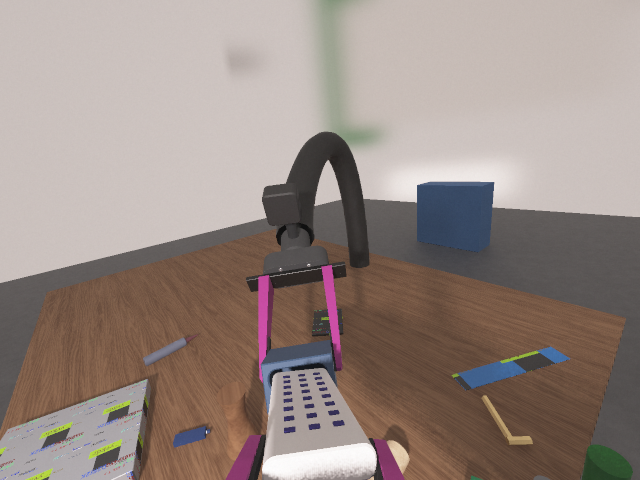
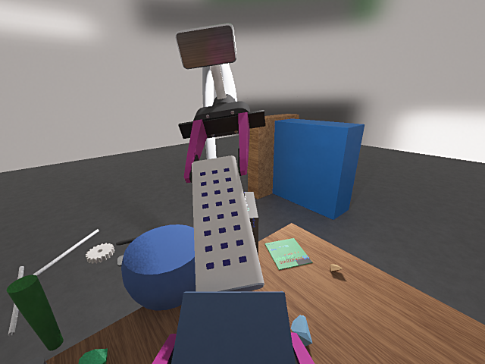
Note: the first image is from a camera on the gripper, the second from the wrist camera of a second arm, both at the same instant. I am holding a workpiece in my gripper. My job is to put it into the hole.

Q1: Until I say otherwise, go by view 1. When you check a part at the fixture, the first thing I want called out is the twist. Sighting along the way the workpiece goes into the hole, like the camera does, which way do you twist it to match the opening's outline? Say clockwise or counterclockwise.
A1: counterclockwise
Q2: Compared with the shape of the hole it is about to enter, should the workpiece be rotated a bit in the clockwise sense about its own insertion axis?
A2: No
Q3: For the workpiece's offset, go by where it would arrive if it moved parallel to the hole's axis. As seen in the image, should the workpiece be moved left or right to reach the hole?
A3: Left
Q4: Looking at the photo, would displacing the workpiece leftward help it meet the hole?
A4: Yes
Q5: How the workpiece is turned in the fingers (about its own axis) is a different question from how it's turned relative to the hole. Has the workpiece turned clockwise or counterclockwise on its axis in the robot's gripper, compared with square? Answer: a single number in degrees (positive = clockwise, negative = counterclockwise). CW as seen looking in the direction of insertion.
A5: -6
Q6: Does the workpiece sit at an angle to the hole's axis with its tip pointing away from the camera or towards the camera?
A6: away
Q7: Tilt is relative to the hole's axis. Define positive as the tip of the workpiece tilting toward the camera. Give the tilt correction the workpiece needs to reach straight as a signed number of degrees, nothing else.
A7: 8
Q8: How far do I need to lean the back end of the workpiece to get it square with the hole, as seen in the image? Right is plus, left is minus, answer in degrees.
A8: -7°
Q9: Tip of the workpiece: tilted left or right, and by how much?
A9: Left by 7°
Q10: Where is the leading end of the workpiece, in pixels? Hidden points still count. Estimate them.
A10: [300, 378]
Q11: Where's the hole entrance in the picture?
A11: [297, 377]
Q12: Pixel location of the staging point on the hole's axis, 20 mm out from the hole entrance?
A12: [295, 388]
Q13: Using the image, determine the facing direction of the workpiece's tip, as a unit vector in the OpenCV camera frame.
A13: [-0.13, 0.20, 0.97]
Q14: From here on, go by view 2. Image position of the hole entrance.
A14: [235, 299]
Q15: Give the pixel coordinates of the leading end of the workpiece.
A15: [231, 292]
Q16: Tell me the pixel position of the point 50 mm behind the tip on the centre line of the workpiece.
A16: [222, 224]
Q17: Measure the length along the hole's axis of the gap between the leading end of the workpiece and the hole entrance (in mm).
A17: 4 mm
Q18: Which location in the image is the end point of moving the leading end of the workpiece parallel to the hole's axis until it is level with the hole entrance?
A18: [231, 299]
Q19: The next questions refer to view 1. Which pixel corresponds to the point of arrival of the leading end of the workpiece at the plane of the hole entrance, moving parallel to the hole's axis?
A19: [301, 376]
